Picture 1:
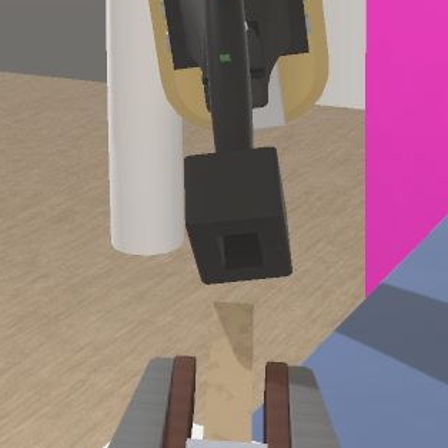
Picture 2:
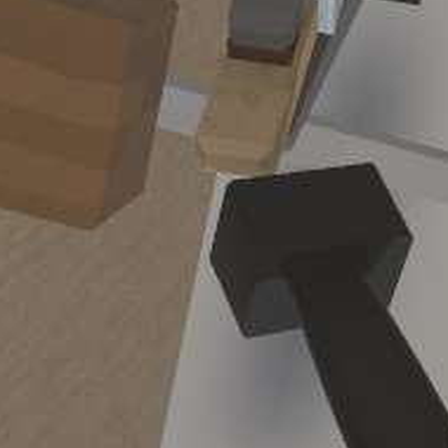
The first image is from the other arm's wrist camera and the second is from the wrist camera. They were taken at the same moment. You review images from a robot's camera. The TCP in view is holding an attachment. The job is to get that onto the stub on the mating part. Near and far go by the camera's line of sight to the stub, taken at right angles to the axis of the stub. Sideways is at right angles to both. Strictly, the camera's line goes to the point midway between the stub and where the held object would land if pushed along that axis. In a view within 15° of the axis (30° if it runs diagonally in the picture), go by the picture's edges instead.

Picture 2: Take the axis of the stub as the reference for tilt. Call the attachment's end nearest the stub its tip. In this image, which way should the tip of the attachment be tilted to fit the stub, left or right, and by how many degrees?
Right, 31 degrees
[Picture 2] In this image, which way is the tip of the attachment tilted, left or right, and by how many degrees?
Left, 31 degrees
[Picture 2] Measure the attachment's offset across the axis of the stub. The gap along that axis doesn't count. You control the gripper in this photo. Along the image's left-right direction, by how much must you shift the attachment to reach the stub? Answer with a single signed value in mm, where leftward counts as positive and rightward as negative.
+6.4 mm
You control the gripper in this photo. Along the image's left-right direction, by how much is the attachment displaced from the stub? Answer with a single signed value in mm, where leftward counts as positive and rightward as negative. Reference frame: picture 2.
-6.4 mm
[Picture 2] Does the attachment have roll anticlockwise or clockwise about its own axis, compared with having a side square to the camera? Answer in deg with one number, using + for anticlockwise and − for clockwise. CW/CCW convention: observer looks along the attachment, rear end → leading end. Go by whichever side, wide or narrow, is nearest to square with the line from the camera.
-26
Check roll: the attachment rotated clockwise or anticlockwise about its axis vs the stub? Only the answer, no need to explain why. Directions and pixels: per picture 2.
clockwise
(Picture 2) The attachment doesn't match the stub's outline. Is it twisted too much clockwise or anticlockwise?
clockwise
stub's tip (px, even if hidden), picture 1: (232, 325)
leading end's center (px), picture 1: (240, 251)
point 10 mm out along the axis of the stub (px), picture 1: (234, 282)
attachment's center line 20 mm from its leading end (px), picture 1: (232, 120)
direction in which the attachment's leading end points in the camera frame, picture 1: [0.03, 0.71, -0.71]
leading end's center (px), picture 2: (291, 210)
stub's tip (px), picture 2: (232, 165)
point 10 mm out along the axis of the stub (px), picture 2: (208, 237)
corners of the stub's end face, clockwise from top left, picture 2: (204, 153), (259, 160), (259, 177), (205, 170)
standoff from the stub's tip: 5.6 mm
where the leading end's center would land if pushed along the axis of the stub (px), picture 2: (302, 170)
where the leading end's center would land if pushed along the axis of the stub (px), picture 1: (239, 275)
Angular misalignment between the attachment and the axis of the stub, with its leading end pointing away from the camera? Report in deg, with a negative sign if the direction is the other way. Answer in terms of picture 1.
30
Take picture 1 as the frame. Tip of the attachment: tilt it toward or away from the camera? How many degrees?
Toward, 30°
